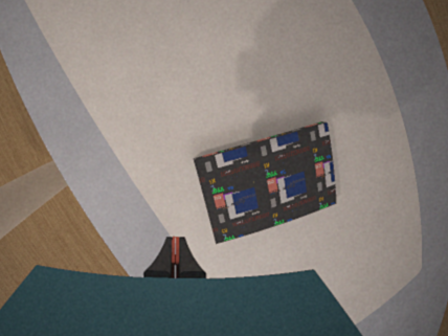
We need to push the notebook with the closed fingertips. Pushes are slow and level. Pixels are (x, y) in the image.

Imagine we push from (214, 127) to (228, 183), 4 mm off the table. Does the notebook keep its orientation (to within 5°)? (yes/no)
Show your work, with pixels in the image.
In the image, it goes mostly down.
The center of mass is at (272, 183).
The push's line passes left of the center of mass.
Pushing down, left of the center of mass, turns it counterclockwise.
Answer: no
